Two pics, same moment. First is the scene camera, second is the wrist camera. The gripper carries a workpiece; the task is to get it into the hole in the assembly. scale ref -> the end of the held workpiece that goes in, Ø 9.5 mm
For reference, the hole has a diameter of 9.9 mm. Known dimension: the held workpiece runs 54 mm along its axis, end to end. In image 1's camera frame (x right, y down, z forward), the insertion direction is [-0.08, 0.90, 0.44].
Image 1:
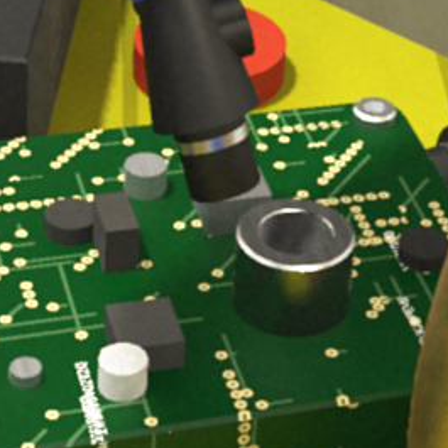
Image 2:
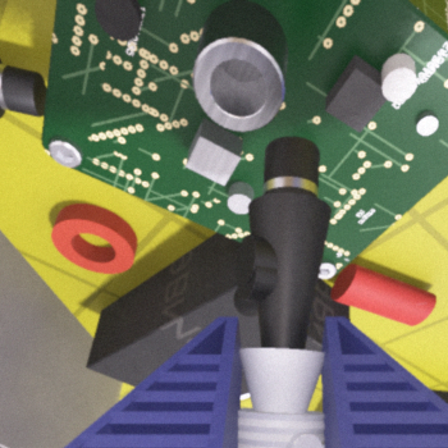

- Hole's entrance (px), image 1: (296, 231)
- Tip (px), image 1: (226, 189)
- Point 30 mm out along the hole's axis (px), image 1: (311, 39)
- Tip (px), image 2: (292, 150)
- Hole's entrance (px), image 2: (238, 90)
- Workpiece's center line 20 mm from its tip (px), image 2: (286, 266)
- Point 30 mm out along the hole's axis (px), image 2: (218, 221)
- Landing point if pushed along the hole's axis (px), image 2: (295, 114)
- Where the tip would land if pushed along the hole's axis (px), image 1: (222, 248)
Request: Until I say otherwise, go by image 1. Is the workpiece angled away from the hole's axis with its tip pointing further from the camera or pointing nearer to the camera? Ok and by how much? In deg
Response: 17° nearer
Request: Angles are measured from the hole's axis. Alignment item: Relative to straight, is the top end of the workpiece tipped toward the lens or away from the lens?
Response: The top end is tipped 17° away from the lens.
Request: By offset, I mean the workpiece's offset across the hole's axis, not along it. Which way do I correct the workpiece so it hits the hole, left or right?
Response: right
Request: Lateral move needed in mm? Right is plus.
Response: 9.6 mm
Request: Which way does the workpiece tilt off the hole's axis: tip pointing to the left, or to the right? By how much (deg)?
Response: 18° right
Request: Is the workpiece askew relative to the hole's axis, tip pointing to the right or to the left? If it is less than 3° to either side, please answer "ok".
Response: Right
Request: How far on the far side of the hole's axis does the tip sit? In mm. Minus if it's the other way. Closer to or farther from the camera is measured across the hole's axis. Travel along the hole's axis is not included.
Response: -4.7
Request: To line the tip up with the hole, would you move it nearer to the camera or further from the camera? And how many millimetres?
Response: 4.7 mm further
